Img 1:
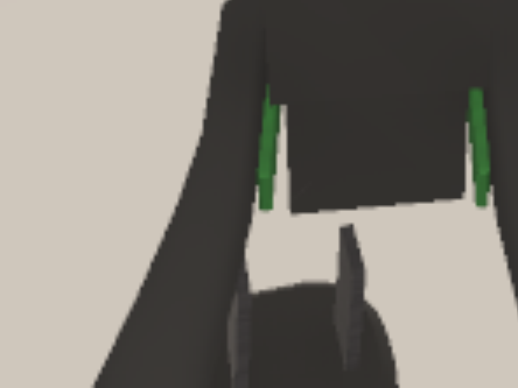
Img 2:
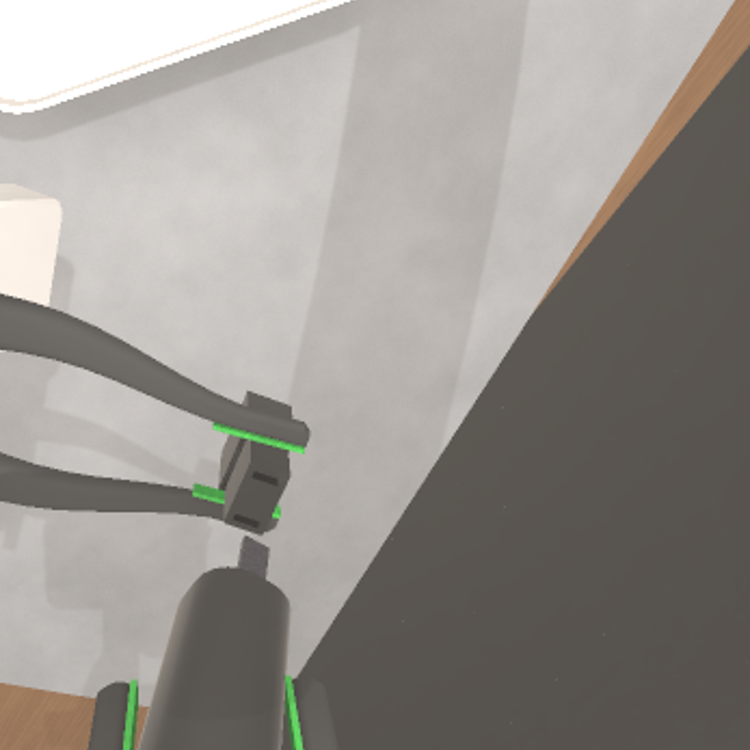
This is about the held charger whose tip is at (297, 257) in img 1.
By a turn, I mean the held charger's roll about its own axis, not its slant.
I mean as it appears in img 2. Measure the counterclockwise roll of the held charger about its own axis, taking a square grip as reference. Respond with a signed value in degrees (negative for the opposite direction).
-30.1
